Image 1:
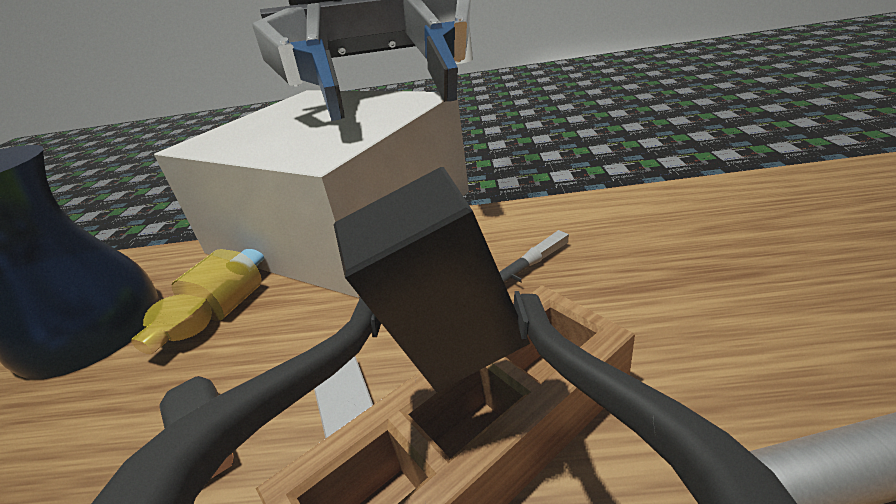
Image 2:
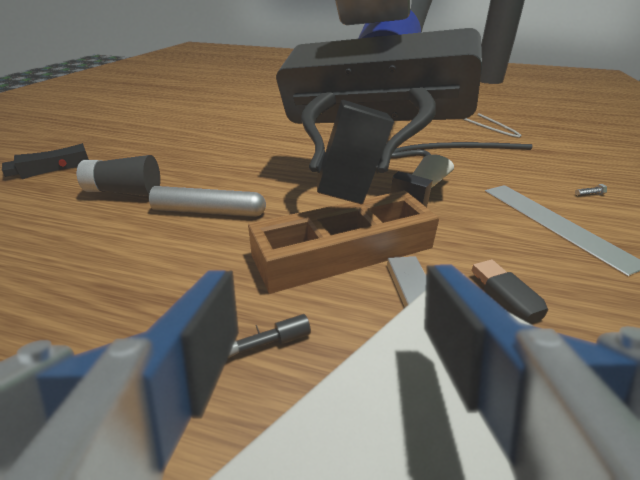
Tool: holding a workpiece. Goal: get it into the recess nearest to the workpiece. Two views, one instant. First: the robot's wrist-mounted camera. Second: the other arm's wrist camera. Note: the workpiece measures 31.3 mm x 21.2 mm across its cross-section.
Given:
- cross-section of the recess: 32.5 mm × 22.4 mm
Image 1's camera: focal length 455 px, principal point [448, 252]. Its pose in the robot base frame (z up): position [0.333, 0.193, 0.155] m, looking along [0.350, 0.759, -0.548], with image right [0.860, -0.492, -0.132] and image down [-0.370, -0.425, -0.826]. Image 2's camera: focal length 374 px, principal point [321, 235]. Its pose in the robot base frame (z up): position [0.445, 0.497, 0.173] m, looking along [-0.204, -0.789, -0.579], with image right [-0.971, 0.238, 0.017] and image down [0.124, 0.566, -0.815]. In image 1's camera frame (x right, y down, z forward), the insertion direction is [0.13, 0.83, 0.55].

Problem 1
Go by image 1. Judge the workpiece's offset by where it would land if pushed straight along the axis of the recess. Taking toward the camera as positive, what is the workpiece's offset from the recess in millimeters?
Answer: -3.2 mm
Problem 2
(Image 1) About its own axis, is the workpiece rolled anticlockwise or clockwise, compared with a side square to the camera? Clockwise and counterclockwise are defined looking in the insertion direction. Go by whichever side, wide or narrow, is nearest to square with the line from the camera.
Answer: clockwise
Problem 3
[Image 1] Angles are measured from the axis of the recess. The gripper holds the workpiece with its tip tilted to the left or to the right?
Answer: The tip is tilted to the right.
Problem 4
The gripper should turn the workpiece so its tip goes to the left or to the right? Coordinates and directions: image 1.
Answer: So the tip goes to the left.
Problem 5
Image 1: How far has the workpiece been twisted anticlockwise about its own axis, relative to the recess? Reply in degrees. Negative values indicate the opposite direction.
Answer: -23.4
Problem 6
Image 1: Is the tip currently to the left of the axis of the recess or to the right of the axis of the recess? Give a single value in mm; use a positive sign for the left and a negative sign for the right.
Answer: -5.2
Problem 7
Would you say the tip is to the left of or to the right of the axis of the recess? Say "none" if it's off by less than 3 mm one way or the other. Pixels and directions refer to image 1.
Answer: right
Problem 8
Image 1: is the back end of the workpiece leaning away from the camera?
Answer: no
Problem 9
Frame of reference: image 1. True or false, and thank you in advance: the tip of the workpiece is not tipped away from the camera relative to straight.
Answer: False
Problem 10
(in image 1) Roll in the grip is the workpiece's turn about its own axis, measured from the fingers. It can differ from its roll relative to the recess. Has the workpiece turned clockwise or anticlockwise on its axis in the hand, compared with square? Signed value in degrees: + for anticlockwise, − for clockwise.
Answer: 19.9
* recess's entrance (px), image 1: [464, 401]
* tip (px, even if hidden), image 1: [472, 343]
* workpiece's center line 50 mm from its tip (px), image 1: [407, 233]
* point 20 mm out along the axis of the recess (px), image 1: [457, 359]
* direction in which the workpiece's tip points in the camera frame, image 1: [0.35, 0.66, 0.66]
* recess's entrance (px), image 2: [345, 220]
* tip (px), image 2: [338, 193]
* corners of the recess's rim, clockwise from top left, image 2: [318, 216], [358, 208], [373, 223], [331, 233]
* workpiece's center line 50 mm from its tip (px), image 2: [363, 119]
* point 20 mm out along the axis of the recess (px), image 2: [346, 195]
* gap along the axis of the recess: 23.0 mm
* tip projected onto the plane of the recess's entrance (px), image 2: [337, 221]
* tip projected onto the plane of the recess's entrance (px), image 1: [478, 391]
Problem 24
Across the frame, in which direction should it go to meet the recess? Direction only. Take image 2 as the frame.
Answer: right
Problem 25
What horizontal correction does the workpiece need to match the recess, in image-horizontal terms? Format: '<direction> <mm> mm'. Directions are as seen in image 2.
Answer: right 5.6 mm
